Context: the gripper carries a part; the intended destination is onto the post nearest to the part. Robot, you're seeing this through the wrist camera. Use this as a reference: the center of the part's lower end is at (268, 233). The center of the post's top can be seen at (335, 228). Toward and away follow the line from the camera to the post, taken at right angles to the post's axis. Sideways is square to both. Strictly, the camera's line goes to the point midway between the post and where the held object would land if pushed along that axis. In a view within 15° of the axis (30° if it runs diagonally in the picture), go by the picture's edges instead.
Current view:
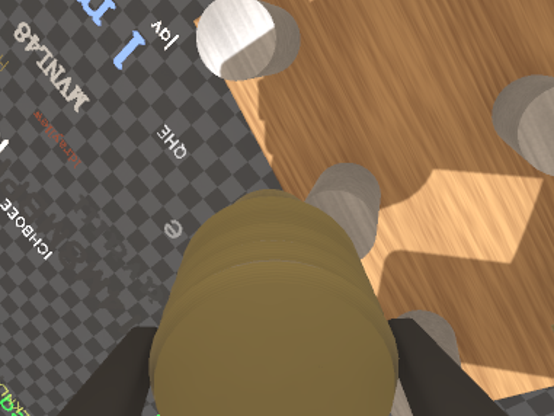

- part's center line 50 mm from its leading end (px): (272, 330)
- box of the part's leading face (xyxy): [222, 189, 316, 276]
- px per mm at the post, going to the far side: 3.0
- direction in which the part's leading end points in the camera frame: [0.00, -0.27, 0.96]
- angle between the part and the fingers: 0°
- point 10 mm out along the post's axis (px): (330, 241)
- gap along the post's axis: 4.0 mm
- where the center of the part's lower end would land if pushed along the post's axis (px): (272, 229)
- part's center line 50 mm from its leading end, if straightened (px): (209, 320)
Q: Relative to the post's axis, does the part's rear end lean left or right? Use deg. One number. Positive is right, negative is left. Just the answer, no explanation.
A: 15
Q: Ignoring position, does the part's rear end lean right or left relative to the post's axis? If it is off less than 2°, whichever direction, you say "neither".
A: right
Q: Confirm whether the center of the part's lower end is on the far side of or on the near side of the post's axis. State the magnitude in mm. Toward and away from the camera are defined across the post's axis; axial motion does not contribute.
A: far side, 10.1 mm
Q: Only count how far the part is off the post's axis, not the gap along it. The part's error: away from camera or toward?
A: Away from the camera.
